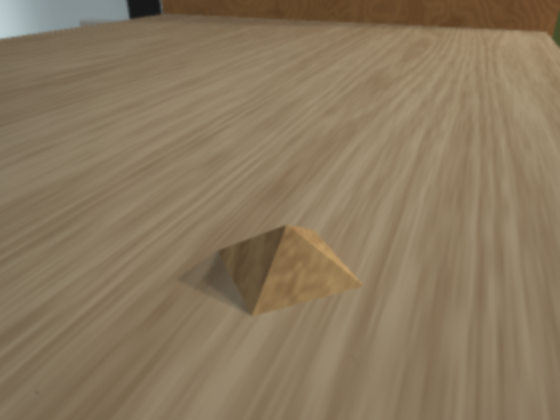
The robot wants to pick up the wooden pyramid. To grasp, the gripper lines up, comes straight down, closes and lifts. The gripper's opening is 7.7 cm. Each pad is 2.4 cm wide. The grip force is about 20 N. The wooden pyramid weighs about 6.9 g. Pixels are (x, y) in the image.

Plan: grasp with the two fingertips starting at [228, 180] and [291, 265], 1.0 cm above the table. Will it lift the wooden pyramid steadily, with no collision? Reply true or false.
false
